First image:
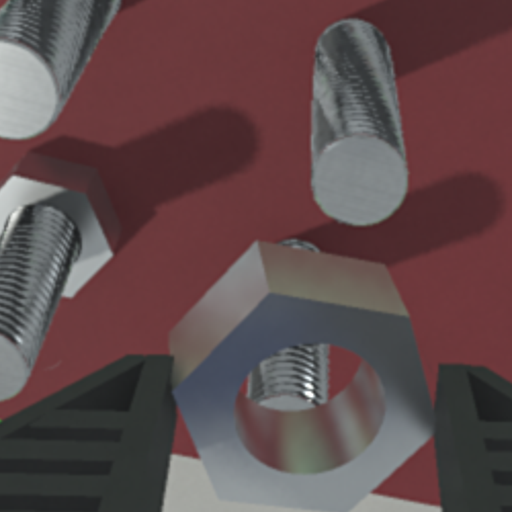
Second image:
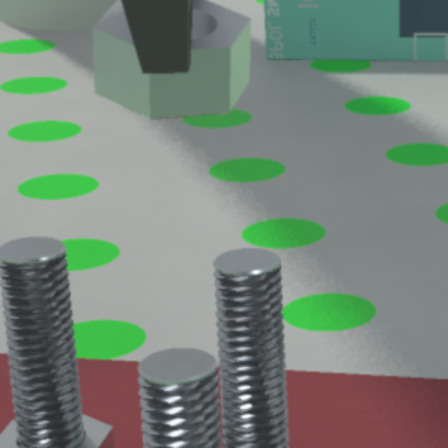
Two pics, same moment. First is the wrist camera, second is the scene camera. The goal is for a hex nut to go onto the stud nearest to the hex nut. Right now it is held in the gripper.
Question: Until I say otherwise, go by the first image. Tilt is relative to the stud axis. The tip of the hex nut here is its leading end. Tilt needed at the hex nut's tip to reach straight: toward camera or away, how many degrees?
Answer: Toward, 4°
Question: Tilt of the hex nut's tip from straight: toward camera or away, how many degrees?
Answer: Away, 4°
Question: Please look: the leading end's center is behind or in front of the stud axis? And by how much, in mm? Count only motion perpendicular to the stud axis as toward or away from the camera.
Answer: 1.8 mm in front
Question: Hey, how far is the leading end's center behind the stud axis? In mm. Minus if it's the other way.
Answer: -1.8
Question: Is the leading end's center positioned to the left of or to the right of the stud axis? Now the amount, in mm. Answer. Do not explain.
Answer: 6.7 mm left
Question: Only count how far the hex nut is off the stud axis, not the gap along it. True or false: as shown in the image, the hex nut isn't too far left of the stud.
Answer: False
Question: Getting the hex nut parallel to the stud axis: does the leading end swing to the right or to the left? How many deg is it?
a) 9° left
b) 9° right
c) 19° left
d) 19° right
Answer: b
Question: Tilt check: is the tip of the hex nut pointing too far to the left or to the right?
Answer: left
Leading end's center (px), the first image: (294, 351)
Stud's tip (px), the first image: (360, 182)
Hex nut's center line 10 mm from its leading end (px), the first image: (310, 410)
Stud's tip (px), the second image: (177, 363)
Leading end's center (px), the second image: (173, 88)
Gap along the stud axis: 40.4 mm
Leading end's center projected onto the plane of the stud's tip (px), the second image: (190, 343)
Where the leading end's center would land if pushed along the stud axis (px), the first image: (303, 168)
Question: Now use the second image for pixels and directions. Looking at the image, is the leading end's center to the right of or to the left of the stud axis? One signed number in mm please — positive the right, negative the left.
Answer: 2.1
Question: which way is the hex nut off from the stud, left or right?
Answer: right
